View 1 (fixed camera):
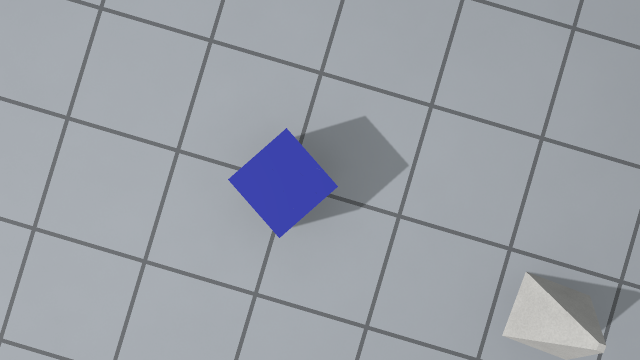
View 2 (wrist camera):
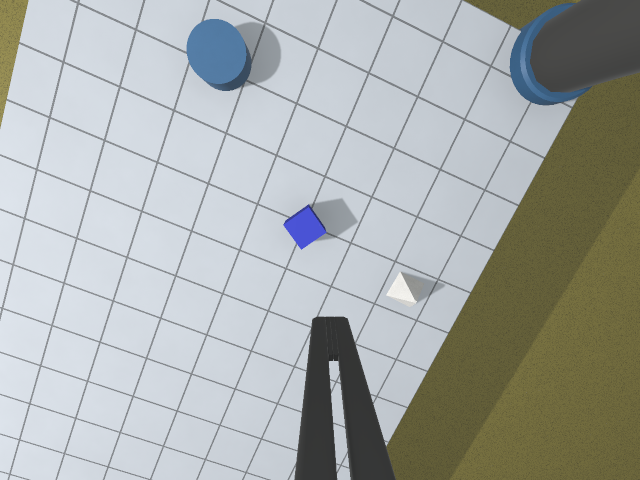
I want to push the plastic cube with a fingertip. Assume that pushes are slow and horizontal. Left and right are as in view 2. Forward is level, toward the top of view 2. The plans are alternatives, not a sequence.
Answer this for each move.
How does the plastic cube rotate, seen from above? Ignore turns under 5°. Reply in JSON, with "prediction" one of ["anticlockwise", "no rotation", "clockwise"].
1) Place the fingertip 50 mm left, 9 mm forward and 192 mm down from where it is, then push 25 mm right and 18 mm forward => {"prediction": "clockwise"}
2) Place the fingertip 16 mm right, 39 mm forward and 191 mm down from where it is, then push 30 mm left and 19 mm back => {"prediction": "no rotation"}
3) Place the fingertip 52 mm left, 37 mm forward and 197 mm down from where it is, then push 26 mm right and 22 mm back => {"prediction": "anticlockwise"}
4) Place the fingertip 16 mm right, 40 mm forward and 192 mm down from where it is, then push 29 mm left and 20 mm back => {"prediction": "no rotation"}
